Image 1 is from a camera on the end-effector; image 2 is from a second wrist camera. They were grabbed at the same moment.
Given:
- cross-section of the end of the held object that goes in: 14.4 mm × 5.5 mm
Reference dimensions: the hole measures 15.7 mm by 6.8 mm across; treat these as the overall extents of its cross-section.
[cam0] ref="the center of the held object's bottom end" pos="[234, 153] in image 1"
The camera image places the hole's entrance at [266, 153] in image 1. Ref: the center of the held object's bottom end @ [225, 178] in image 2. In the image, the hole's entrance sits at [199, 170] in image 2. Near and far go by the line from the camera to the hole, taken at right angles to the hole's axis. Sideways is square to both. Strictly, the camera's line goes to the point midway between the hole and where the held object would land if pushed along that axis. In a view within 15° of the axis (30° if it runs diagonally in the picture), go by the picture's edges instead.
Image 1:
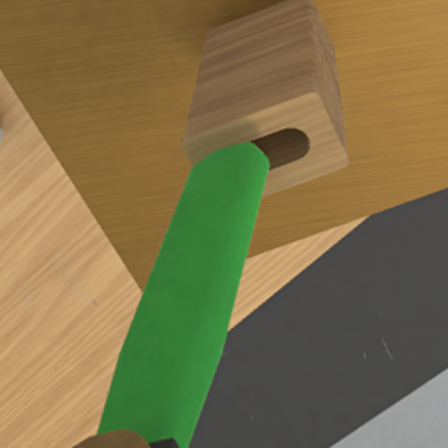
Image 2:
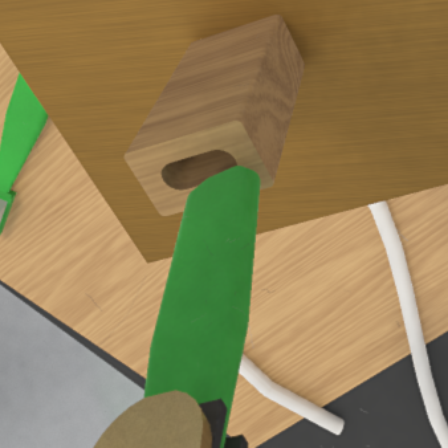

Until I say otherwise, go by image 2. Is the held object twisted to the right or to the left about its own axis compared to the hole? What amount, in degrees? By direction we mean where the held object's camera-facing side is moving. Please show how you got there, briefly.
Across its leading end, its midline runs from [205, 187] to [246, 169]
Matched to the hole, that would run from [205, 186] to [246, 170]
So it's rolled about 2° to the left
Final answer: 2° left
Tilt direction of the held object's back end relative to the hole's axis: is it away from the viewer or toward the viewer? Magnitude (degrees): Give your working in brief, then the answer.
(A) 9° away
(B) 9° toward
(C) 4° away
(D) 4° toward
Leading end at [225, 178]
30 mm back along its center line: [206, 295]
If it were straight, that would be at [176, 312]
The difference has a component of 22.5 px toward the viewer
At about 4.71 px/mm, that's 22.5 / 4.71 = 4.8 mm
Its back end leans asin(4.8 / 30) = 9° that way, so its leading end points away from the viewer
Final answer: B
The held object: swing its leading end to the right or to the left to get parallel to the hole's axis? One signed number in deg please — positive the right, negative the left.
6
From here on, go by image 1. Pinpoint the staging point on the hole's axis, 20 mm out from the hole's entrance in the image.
[262, 232]
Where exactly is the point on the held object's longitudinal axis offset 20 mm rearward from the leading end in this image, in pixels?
[204, 244]
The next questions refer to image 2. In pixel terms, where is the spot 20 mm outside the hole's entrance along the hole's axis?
[164, 250]
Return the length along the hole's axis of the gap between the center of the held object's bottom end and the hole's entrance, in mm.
1.0
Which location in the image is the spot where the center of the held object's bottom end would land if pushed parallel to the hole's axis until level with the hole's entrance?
[227, 175]
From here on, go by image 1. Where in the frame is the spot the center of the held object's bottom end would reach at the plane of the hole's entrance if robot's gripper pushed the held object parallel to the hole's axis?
[234, 149]
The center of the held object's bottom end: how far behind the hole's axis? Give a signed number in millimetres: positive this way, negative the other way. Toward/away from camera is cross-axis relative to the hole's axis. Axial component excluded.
-0.4
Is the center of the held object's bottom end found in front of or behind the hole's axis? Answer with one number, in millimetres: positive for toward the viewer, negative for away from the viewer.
0.4
